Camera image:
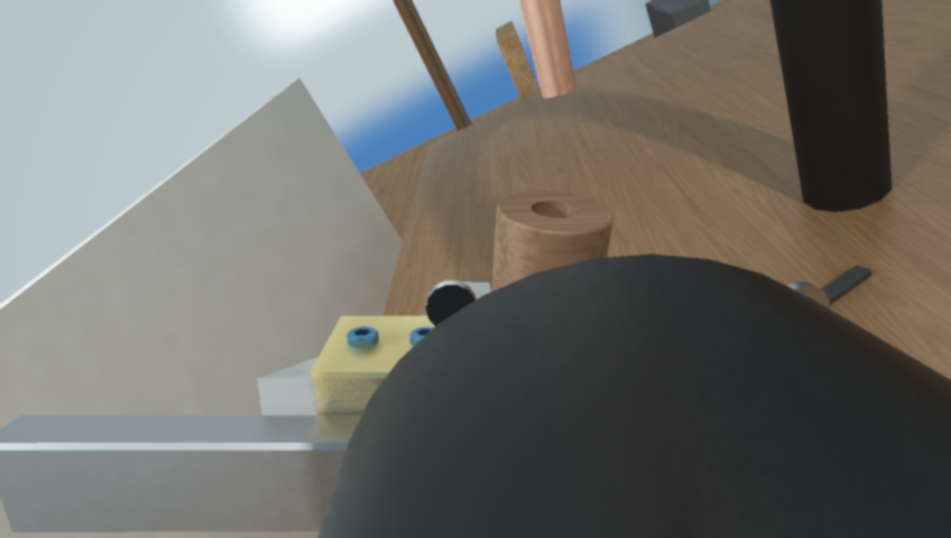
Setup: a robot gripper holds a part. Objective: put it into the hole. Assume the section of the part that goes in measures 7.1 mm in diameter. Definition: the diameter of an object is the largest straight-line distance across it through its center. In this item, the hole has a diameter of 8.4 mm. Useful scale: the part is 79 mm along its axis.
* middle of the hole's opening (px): (554, 209)
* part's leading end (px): (559, 92)
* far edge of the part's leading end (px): (559, 89)
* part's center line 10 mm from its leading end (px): (545, 28)
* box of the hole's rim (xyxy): [531, 201, 578, 218]
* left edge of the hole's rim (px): (531, 207)
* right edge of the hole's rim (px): (578, 211)
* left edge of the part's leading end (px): (542, 96)
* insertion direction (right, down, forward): [-0.03, 0.88, 0.47]
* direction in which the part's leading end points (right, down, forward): [0.29, 0.86, 0.42]
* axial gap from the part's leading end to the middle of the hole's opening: 1.9 cm
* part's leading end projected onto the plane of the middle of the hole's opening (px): (547, 202)
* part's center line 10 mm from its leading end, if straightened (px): (566, 26)

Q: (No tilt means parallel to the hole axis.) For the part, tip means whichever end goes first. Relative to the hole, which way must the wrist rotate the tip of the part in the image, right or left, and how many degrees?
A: Left, 18.4 degrees

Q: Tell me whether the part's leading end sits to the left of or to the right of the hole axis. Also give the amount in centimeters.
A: 0.1 cm left

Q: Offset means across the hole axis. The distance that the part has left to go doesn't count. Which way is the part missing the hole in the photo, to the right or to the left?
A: It's missing it to the left.

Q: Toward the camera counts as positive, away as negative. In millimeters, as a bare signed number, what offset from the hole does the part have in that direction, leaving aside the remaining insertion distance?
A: -3

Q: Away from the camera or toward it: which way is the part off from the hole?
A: away
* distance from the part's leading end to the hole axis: 0.3 cm
